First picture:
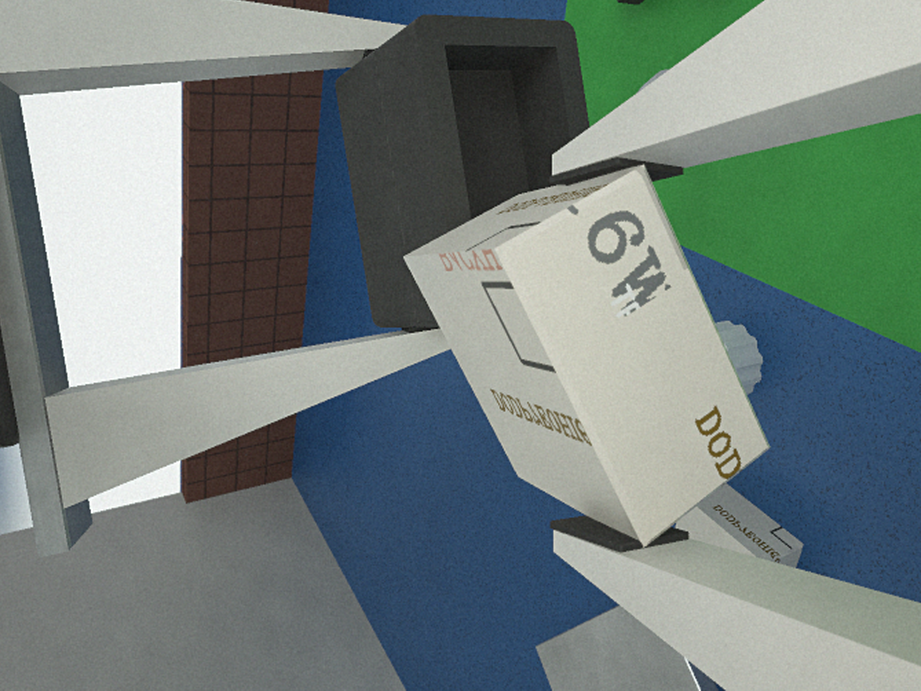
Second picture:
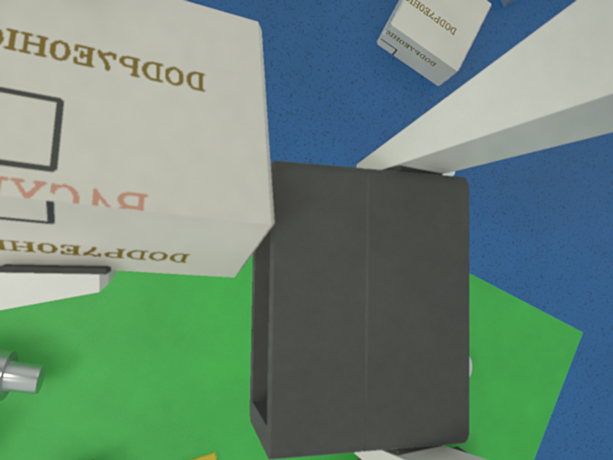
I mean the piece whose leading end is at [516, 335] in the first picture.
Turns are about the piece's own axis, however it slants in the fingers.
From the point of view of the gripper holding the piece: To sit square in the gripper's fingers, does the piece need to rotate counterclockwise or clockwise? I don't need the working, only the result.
clockwise

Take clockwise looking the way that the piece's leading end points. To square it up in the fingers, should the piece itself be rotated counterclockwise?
no
